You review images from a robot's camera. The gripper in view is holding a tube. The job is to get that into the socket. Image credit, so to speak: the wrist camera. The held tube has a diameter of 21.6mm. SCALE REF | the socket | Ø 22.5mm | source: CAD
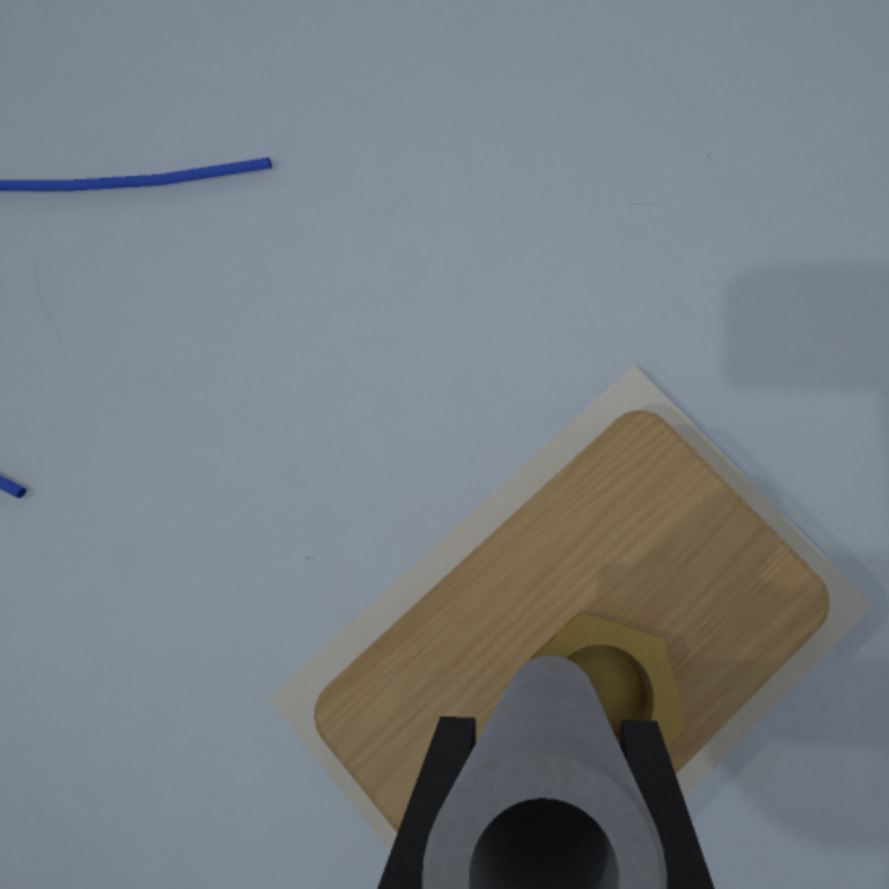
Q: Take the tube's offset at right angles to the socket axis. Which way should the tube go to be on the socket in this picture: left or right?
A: right
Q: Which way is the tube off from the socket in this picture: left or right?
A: left
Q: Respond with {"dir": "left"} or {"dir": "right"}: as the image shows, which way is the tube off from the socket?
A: {"dir": "left"}
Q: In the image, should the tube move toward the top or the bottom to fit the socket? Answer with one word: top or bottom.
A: top
